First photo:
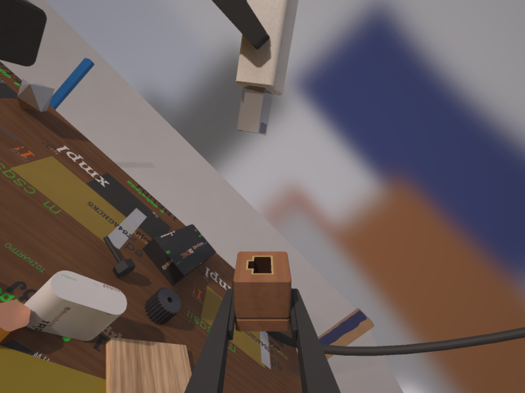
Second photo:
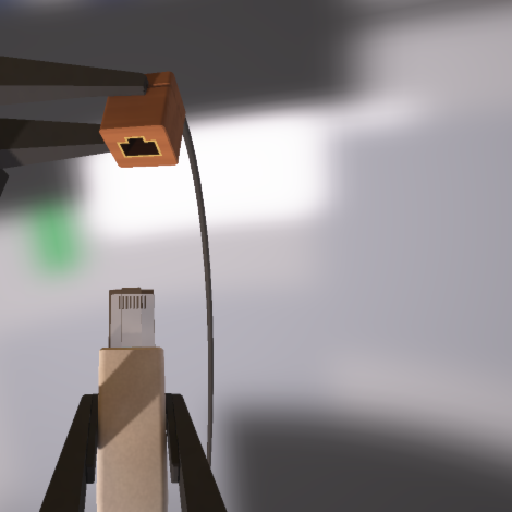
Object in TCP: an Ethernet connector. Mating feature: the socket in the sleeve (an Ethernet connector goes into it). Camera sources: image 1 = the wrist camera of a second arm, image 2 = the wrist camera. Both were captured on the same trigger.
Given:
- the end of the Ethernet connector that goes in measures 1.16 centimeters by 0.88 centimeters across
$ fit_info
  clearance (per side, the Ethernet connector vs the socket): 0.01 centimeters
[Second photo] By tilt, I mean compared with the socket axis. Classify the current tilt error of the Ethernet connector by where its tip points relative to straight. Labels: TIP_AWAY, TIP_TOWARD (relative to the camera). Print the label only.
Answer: TIP_TOWARD

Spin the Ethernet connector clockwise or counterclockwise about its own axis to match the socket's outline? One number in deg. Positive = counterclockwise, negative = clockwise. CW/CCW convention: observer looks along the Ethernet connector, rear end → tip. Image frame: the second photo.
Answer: 16

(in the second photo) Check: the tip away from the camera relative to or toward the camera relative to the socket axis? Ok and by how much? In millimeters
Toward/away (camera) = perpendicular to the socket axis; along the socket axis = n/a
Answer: 5.7 mm toward

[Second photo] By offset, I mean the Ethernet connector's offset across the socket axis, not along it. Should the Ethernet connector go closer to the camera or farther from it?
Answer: Farther

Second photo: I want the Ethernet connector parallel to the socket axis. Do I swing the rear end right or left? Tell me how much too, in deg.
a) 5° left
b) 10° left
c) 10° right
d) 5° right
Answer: b

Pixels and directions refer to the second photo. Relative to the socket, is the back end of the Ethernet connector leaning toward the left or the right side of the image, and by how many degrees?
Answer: Toward the right side, 10 degrees
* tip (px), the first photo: [253, 133]
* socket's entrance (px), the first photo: [262, 264]
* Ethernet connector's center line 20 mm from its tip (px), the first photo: [262, 74]
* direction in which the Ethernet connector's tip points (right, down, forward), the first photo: [-0.16, 0.97, 0.20]
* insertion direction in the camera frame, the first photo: [0.00, 0.95, 0.32]
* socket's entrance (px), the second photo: [139, 148]
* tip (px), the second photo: [131, 291]
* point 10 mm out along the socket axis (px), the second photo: [134, 174]
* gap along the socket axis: 50.1 mm
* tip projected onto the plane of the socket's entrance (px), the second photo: [157, 141]
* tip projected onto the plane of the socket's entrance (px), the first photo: [254, 255]
